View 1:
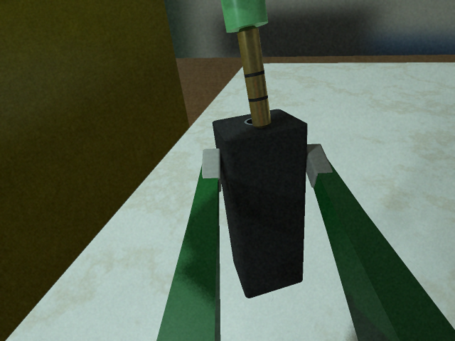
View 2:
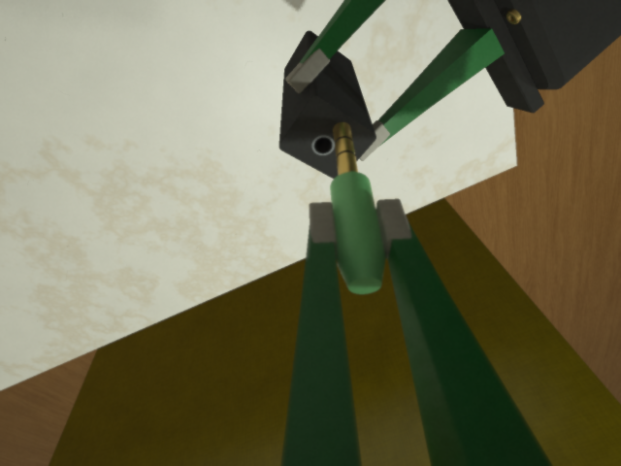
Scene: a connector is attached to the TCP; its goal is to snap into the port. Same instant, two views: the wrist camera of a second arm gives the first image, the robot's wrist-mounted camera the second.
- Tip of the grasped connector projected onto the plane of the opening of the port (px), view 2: [341, 126]
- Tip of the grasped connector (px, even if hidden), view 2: [341, 128]
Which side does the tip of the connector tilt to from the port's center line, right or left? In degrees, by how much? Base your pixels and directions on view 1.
Right, 5.3°
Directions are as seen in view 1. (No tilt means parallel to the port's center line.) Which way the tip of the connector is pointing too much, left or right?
It points too much to the right.
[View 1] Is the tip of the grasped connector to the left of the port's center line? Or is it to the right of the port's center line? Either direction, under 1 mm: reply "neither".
Right
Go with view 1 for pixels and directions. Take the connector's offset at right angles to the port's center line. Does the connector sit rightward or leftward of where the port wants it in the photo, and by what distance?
Rightward, 2 mm
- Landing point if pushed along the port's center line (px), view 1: [262, 129]
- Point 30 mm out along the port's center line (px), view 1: [249, 30]
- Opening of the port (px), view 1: [255, 121]
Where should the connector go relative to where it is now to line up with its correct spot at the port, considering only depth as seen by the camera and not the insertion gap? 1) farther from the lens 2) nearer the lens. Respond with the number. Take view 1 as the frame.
1
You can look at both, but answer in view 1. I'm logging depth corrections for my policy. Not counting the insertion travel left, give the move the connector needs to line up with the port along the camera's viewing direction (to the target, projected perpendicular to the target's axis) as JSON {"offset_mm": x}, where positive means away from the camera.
{"offset_mm": 10}
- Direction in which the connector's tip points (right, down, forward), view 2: [-0.03, -0.78, 0.63]
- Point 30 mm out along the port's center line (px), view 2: [328, 196]
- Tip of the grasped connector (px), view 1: [262, 126]
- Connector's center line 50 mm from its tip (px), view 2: [358, 239]
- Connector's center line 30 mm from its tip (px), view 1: [247, 27]
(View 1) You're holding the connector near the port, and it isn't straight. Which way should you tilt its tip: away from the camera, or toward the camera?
away
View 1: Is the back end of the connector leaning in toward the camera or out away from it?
away
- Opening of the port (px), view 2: [323, 145]
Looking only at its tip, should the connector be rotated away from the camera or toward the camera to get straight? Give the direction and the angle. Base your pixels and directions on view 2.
Away from the camera, 6.5°
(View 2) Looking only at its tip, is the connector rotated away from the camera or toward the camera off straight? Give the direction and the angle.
Toward the camera, 6.5°
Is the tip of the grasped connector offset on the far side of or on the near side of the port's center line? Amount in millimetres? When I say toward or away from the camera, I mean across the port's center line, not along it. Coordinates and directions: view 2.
Near side, 6 mm
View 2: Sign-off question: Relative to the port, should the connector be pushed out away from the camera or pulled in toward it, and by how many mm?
Out away from the camera, 6 mm
